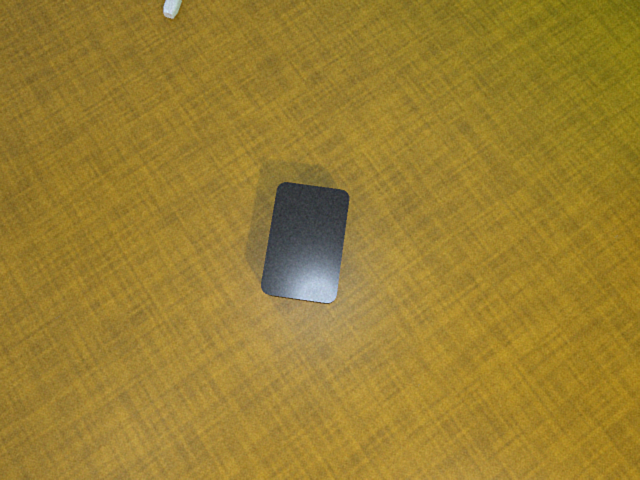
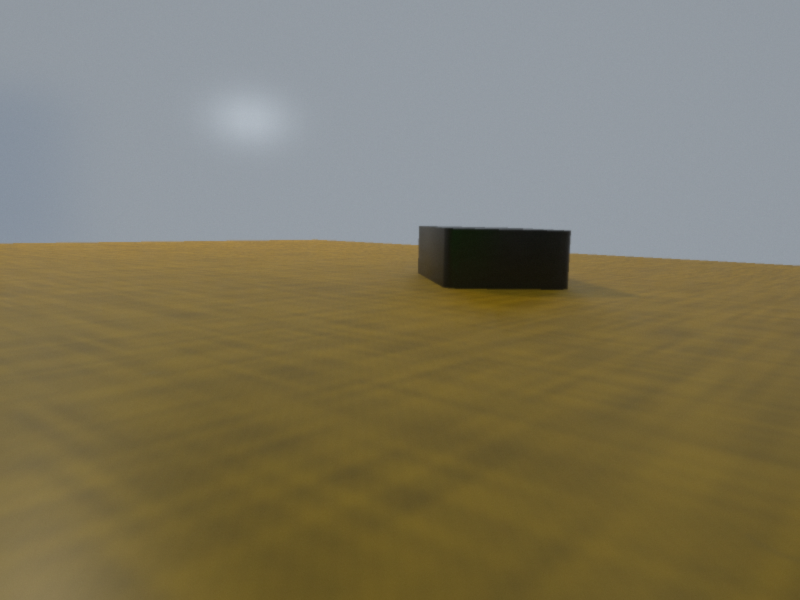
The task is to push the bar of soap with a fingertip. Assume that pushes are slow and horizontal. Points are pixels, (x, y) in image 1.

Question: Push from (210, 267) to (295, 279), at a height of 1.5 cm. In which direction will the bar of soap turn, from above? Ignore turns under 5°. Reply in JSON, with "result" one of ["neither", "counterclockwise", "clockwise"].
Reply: {"result": "counterclockwise"}
